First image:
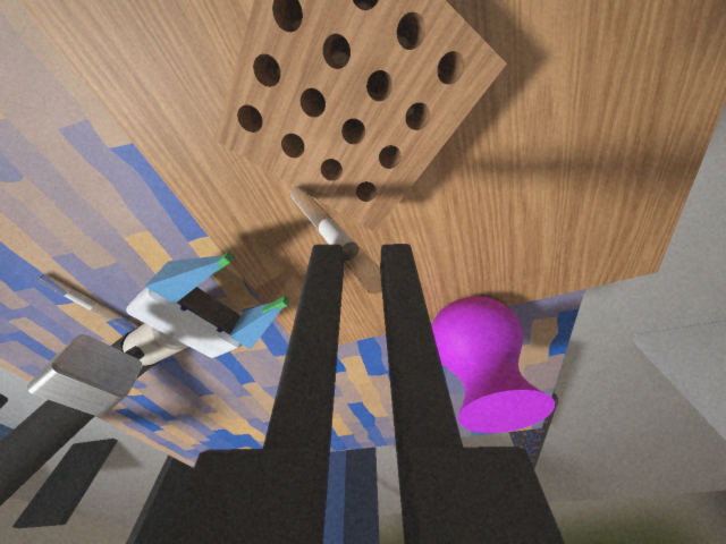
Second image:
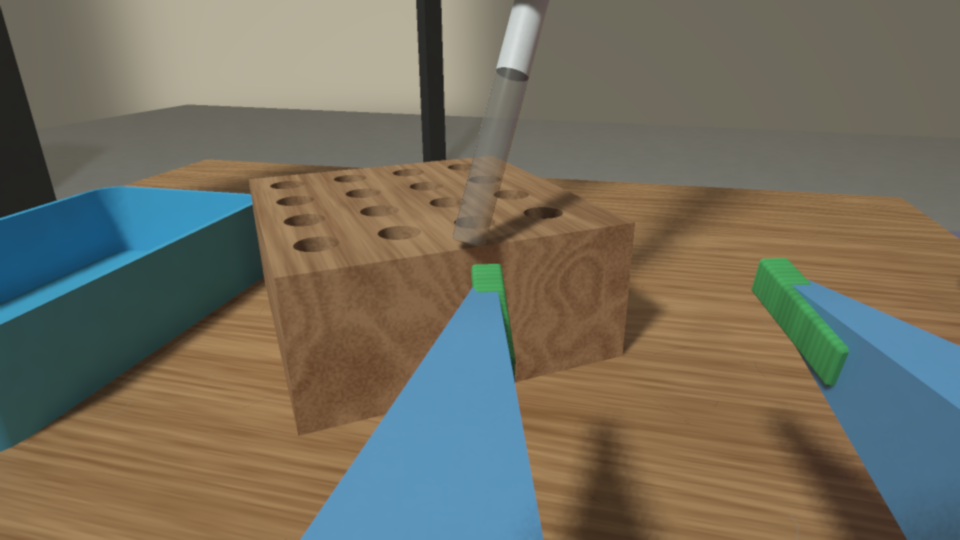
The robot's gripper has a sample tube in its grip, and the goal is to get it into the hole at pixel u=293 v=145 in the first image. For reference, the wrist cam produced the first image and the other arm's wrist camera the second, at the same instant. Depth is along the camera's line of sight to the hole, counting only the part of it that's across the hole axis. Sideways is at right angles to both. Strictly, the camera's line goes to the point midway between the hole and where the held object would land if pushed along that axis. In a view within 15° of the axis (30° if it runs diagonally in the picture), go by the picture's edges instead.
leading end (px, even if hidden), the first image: (297, 192)
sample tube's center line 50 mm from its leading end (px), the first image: (326, 225)
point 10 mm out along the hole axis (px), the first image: (289, 150)
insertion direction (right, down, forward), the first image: [-0.01, -0.62, 0.78]
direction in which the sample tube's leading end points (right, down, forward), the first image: [-0.47, -0.55, 0.69]
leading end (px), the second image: (467, 243)
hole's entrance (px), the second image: (399, 232)
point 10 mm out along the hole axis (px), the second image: (397, 202)
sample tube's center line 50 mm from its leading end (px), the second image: (511, 78)
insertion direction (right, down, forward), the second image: [0.01, 0.92, 0.38]
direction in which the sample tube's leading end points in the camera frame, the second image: [-0.25, 0.97, -0.02]
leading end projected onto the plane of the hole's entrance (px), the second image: (468, 250)
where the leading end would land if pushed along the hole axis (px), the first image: (297, 191)
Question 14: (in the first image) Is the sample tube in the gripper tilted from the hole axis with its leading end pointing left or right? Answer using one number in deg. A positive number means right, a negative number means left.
-22
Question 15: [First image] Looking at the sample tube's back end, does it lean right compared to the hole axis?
yes
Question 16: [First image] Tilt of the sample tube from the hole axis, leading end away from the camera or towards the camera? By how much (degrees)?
away, 17°
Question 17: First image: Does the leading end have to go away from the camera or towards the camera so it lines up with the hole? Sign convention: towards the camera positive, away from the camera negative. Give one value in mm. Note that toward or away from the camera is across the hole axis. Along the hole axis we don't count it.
23.4
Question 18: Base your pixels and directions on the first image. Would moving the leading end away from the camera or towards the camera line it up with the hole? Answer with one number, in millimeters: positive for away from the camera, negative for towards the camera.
-23.4
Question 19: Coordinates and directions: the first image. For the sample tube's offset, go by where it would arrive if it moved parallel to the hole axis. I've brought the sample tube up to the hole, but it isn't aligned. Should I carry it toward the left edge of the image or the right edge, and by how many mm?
The left edge, 15.1 mm
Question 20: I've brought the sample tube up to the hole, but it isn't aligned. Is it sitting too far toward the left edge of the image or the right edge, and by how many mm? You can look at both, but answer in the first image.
The right edge, 15.1 mm
